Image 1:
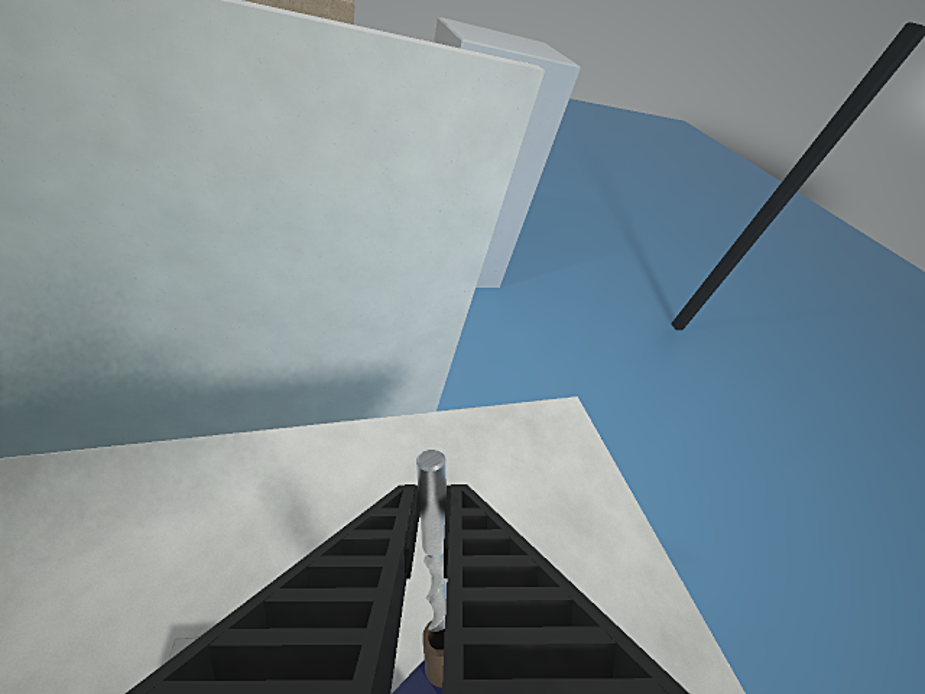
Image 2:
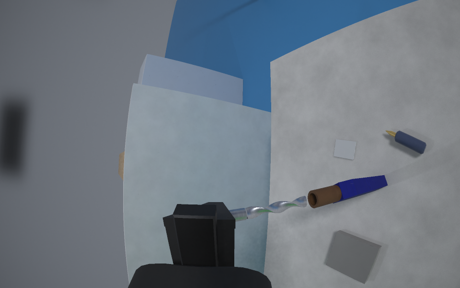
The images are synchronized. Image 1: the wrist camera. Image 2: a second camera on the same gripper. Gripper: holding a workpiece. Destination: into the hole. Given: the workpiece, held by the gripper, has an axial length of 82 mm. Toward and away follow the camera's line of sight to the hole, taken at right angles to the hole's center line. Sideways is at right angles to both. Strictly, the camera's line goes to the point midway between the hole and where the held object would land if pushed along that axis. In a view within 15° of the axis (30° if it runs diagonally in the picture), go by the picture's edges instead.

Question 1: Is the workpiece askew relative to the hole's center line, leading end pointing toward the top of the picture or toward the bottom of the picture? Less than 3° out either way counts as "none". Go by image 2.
none
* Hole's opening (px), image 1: [440, 636]
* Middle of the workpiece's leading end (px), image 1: [439, 625]
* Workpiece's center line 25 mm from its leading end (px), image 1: [436, 584]
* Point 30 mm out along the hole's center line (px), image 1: [438, 588]
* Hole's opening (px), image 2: [312, 199]
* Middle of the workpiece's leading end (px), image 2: [305, 201]
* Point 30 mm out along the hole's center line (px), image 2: [276, 207]
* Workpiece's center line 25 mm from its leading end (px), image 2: [274, 208]
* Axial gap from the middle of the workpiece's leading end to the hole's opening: 6 mm
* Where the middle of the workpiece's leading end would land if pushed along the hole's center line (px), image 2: [312, 199]
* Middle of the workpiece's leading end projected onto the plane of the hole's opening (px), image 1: [439, 634]

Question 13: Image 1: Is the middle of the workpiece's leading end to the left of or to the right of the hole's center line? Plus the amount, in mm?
0 mm

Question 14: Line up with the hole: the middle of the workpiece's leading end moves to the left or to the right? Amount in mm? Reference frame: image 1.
0 mm
